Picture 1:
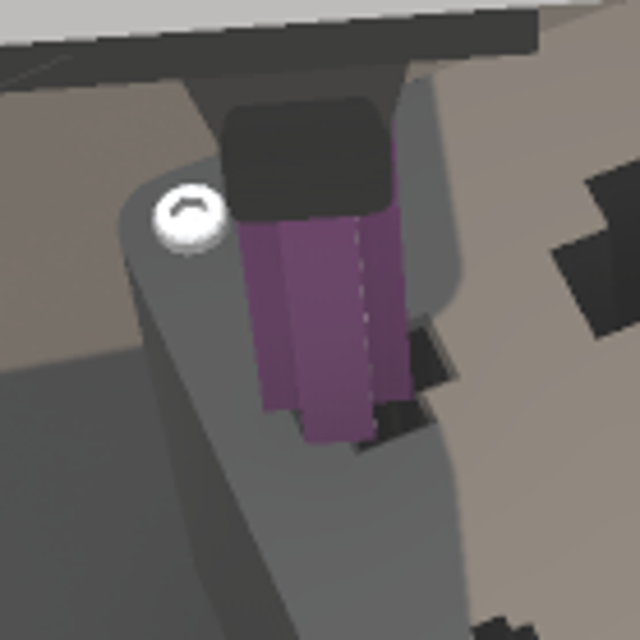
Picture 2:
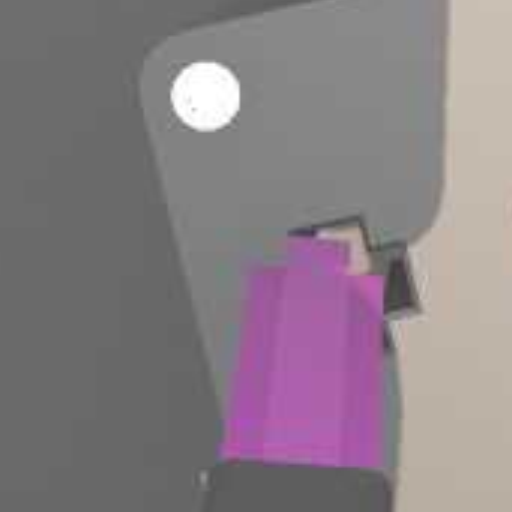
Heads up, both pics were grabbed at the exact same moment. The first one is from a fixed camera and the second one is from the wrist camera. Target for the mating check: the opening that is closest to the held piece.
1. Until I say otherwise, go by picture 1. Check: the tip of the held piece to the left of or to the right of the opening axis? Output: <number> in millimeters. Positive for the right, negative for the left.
-2.2

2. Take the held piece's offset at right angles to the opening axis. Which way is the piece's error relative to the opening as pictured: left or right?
Left

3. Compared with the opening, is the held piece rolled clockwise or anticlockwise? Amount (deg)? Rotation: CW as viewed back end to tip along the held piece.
clockwise, 18.8°

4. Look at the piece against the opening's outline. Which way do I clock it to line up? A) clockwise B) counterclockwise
B

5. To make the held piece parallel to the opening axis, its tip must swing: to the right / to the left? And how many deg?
right, 1.6°

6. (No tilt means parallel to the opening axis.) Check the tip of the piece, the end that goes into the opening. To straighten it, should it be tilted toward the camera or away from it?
Toward the camera
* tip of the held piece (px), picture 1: (336, 373)
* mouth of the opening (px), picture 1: (366, 375)
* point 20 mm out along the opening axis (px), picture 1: (340, 215)
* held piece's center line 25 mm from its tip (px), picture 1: (321, 229)
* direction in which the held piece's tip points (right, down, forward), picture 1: [-0.06, 0.50, 0.86]
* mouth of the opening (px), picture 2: (342, 292)
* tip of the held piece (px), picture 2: (315, 299)
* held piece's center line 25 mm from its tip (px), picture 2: (303, 434)
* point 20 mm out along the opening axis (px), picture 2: (327, 344)
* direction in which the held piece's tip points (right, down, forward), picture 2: [-0.03, -0.37, 0.93]
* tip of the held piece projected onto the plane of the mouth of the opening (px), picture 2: (316, 296)
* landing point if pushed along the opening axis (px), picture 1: (338, 384)
